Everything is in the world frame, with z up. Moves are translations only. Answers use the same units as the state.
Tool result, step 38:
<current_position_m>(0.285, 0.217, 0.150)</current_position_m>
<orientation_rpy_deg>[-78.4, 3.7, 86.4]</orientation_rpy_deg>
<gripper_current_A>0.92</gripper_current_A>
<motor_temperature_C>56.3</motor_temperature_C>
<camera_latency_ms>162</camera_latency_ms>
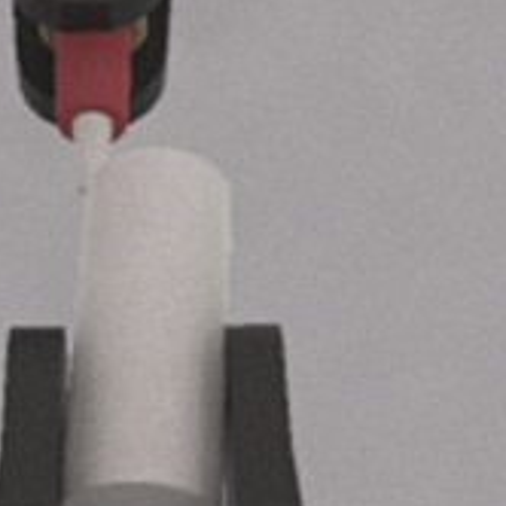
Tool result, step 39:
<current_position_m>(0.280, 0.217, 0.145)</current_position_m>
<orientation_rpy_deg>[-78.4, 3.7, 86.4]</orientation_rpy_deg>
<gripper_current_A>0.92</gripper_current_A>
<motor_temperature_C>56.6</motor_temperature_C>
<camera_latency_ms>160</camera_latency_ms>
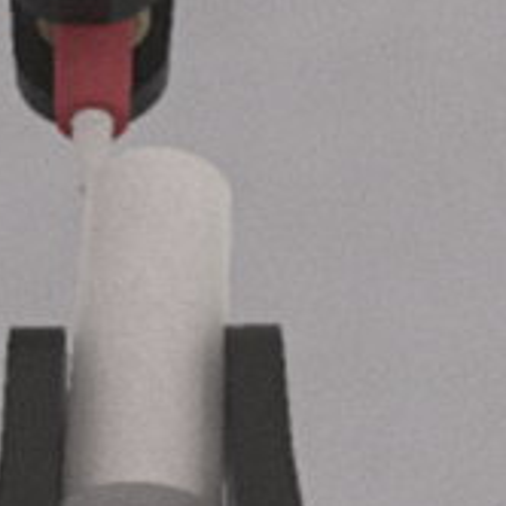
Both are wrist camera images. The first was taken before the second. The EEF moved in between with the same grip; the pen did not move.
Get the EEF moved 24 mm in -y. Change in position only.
(0.000, -0.024, 0.000)
